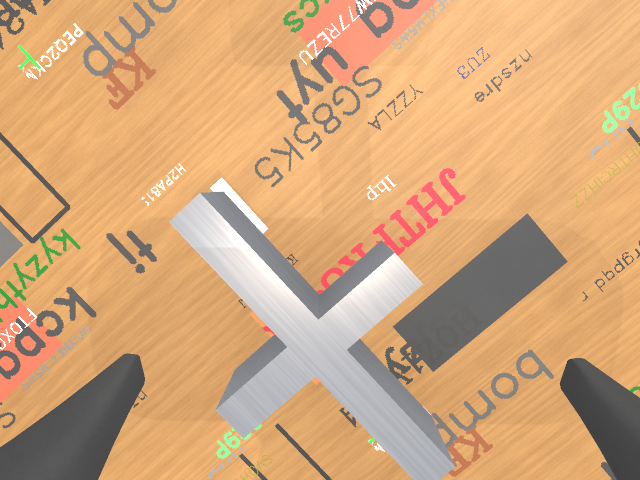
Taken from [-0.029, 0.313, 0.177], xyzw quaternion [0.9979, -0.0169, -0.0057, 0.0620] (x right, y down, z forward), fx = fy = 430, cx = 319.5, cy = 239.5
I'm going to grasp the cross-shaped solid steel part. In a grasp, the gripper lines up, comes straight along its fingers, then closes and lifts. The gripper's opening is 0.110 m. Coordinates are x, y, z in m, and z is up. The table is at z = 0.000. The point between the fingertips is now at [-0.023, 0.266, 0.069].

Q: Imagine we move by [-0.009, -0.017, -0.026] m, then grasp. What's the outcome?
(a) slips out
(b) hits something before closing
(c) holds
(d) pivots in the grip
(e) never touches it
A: e

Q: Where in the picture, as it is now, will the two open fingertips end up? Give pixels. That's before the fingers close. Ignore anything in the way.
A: [154, 384] and [491, 387]

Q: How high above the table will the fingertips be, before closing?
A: 0.043 m

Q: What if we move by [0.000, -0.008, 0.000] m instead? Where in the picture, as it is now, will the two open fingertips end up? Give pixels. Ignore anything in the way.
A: [145, 397] and [562, 401]

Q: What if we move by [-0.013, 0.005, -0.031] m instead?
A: [141, 315] and [474, 318]
